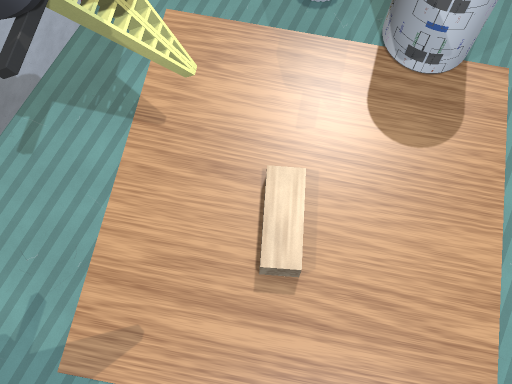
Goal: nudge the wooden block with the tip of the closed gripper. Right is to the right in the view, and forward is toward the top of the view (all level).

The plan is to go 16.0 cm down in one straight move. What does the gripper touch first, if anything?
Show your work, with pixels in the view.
Path of the gripper's tip: (191, 71) to (203, 189)
Height above the table: 15.4 cm to -0.6 cm
After 15.2 cm, a finger hits the table at (200, 185).
Answer: The table
